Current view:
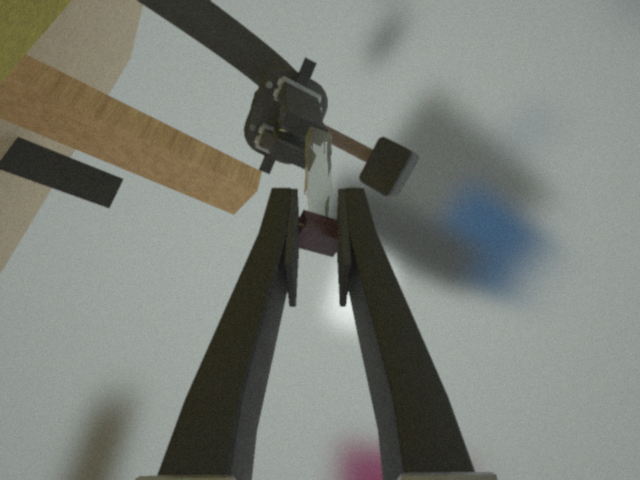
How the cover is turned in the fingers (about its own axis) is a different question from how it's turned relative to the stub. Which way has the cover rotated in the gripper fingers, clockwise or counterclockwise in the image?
Clockwise

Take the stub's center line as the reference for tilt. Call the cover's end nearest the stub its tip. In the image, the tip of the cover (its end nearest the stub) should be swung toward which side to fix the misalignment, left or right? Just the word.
left

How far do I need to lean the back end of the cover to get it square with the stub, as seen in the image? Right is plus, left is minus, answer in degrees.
10°

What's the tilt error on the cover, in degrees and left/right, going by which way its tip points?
10° right

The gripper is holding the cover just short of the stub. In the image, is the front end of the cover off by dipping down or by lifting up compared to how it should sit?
up

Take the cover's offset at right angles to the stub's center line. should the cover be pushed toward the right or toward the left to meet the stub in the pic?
toward the left

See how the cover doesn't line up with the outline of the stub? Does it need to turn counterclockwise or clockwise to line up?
clockwise

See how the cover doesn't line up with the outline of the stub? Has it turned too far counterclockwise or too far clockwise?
counterclockwise

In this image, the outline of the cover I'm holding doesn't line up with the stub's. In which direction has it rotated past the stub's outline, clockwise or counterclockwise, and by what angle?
Counterclockwise, 5°.
